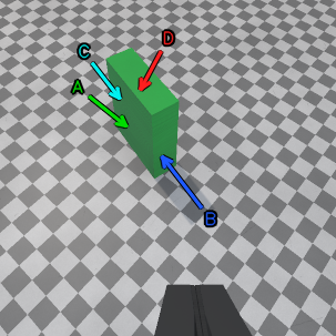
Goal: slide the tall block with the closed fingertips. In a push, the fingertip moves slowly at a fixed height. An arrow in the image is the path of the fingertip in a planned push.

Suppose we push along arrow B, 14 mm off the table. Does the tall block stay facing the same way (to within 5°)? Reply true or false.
true
